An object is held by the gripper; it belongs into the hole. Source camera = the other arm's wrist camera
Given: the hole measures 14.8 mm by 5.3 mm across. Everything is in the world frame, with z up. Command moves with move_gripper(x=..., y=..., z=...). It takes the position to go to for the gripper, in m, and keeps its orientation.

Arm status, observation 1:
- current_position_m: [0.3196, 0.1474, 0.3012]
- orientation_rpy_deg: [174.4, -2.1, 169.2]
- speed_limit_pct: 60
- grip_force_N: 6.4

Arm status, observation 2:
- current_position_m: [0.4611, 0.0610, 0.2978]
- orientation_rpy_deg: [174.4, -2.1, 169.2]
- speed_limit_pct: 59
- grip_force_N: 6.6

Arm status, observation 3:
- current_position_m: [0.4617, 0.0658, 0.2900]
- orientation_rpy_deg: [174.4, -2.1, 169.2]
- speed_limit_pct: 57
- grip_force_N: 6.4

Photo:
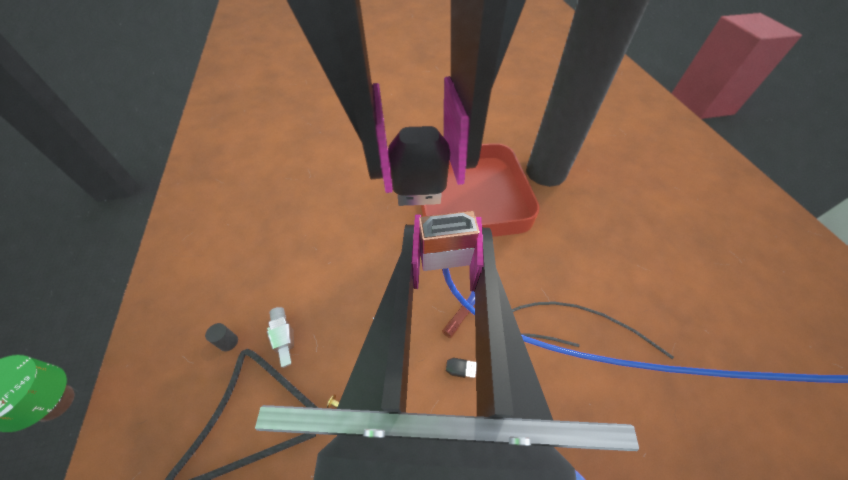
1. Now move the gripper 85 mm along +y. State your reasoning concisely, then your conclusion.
Now at [0.4617, 0.0658, 0.2900]
Move by [0.0000, 0.0850, 0.0000]
x: 0.4617 + 0.0000 = 0.4617
y: 0.0658 + 0.0850 = 0.1508
z: 0.2900 + 0.0000 = 0.2900
Answer: move_gripper(x=0.4617, y=0.1508, z=0.2900)
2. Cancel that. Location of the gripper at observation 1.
[0.3196, 0.1474, 0.3012]
